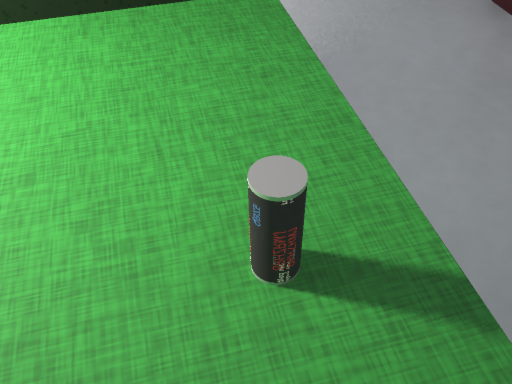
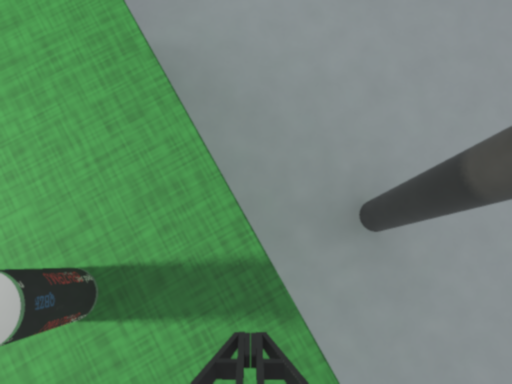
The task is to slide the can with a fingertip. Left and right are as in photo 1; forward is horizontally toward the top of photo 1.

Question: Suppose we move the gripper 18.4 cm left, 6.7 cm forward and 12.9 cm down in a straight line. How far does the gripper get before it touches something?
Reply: About 20.8 cm
